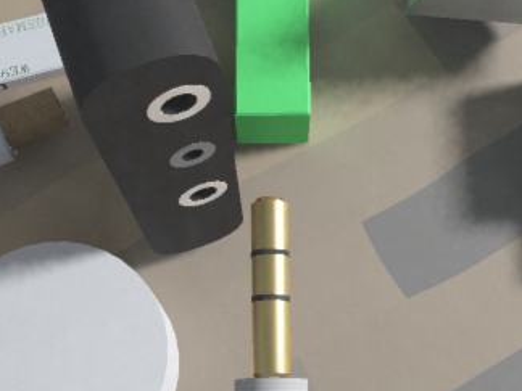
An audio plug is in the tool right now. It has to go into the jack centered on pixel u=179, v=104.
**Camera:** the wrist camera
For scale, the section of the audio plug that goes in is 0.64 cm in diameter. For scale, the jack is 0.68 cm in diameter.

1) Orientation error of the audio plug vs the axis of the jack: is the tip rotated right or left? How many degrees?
Right, 20 deg
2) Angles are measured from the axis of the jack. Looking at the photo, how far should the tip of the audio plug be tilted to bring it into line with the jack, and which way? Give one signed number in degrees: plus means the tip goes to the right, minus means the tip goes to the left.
-20°
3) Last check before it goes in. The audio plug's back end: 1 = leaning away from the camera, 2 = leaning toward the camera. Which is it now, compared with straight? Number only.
1
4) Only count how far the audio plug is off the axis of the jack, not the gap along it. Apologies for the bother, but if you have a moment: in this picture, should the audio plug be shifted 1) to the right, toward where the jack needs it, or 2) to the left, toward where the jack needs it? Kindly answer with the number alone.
2
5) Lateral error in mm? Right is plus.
9 mm
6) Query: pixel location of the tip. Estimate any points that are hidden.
(269, 199)
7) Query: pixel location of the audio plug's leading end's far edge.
(270, 203)
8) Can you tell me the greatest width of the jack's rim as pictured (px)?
39 px
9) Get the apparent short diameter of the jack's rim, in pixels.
18 px
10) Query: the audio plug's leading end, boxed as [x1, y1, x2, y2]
[256, 196, 282, 203]
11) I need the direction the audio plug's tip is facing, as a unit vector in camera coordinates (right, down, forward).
[0.00, -0.99, 0.17]
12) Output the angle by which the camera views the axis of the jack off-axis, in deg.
63 deg
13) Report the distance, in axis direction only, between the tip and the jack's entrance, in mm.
22 mm
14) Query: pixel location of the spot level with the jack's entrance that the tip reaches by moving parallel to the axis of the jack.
(226, 87)
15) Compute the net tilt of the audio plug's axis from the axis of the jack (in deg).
20 deg
